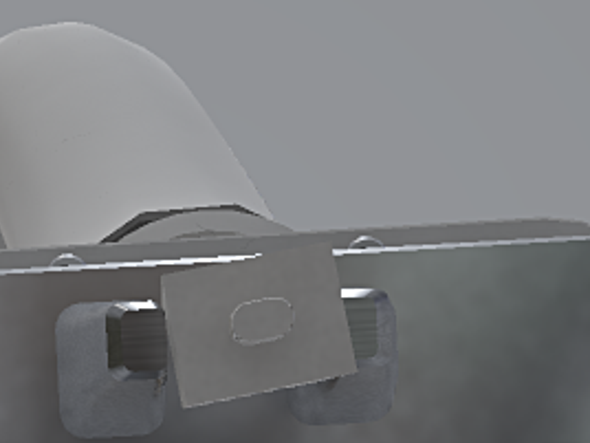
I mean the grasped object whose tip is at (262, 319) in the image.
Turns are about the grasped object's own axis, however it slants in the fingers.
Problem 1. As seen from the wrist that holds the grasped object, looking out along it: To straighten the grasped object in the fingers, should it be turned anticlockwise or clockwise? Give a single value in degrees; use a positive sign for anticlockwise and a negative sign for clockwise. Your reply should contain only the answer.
8
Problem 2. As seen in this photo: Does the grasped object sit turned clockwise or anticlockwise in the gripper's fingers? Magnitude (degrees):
8 degrees anticlockwise
